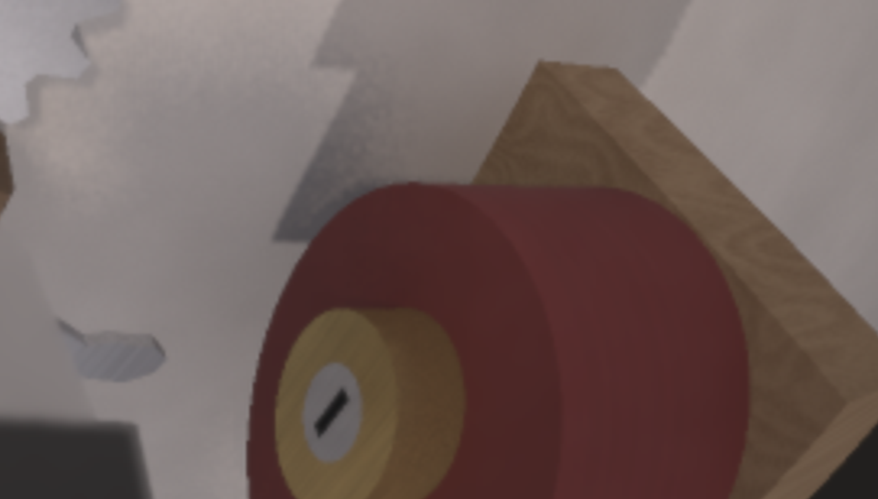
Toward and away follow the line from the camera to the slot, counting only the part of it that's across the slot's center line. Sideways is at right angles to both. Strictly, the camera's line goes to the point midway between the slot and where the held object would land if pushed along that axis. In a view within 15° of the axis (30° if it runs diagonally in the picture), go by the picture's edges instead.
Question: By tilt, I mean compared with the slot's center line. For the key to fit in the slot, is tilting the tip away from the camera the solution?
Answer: No
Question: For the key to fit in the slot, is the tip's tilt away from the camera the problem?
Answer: Yes
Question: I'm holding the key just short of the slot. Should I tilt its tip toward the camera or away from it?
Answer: Toward the camera.
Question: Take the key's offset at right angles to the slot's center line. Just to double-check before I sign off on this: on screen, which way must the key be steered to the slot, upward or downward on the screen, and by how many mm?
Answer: Downward, 7.0 mm
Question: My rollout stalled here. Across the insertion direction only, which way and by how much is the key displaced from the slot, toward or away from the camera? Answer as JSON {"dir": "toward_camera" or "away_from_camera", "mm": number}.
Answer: {"dir": "toward_camera", "mm": 7.4}
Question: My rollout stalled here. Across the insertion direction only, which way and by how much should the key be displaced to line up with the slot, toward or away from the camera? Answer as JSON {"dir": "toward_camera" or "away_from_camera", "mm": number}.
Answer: {"dir": "away_from_camera", "mm": 7.4}
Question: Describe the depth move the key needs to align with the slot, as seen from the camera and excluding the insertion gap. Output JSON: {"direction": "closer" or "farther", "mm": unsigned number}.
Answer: {"direction": "farther", "mm": 7.4}
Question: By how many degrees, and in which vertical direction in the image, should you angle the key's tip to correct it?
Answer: 4° up
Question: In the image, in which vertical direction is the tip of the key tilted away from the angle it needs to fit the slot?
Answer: Down
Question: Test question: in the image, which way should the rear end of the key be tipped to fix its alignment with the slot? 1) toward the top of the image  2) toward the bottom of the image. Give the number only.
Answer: 2
